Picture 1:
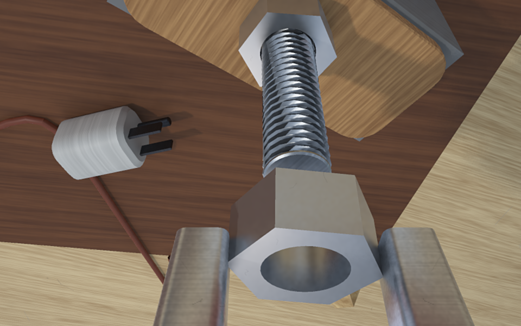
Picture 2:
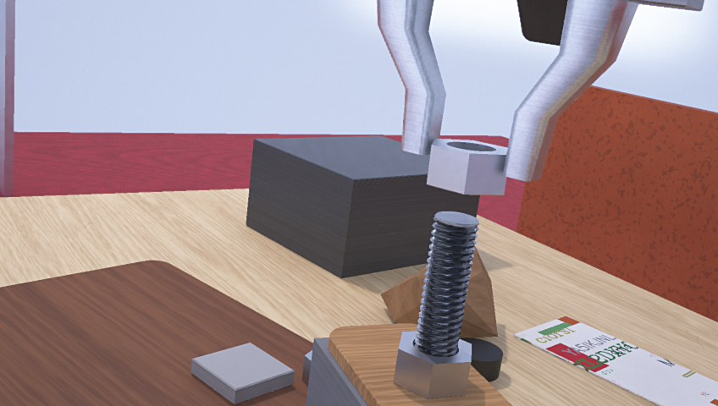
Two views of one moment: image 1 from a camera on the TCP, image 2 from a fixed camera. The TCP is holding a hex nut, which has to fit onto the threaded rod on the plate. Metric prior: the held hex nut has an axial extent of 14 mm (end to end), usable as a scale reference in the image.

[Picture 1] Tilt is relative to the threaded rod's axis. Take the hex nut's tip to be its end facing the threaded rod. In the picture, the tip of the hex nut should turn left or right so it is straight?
left
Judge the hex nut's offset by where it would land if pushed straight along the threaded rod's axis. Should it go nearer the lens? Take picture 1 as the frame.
No
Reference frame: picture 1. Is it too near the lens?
Yes
